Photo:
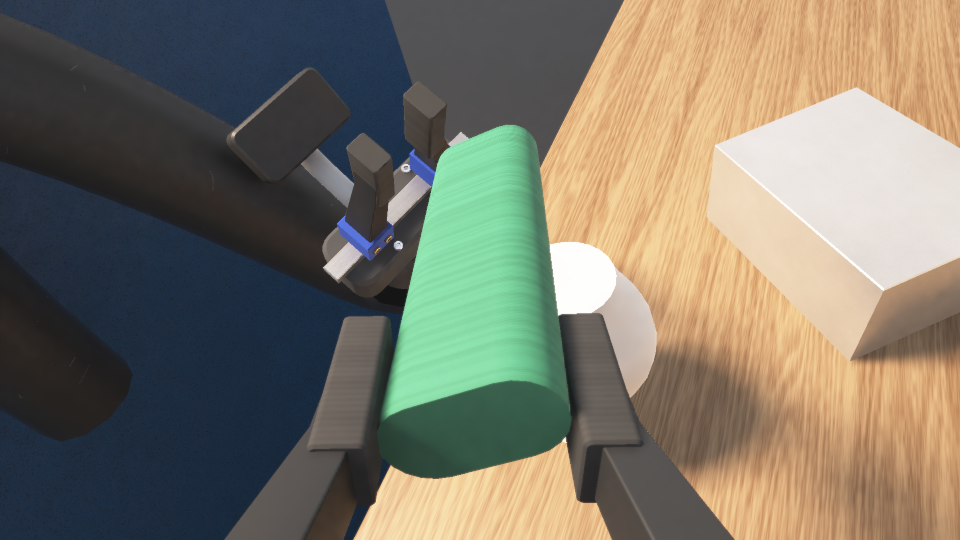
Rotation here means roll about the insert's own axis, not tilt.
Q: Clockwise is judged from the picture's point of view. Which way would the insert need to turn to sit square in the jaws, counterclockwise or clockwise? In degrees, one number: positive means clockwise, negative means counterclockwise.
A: 23.4
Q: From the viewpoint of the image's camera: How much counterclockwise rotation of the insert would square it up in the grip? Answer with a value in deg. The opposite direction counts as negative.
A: -23.4
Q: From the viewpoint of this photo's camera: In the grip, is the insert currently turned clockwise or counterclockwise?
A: Counterclockwise
